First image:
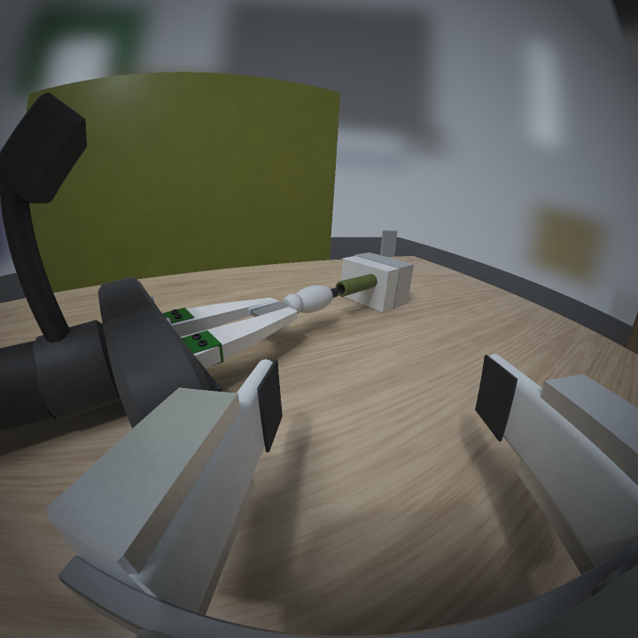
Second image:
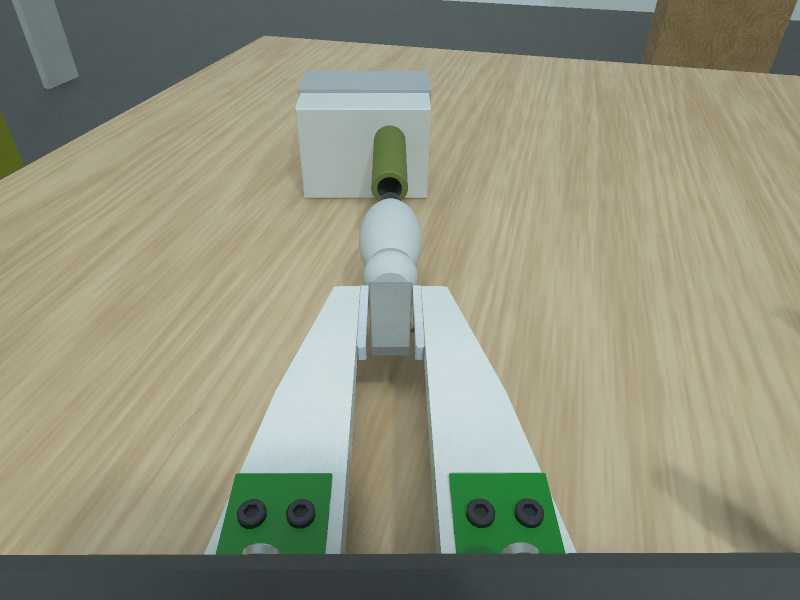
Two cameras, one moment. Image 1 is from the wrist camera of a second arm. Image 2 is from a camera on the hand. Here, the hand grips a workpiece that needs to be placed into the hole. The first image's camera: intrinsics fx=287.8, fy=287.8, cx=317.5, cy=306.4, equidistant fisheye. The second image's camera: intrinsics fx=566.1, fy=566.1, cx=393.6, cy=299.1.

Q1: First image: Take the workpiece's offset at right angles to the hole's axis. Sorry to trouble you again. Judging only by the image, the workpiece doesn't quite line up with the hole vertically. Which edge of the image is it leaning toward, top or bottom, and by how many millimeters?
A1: Bottom, 1.4 mm
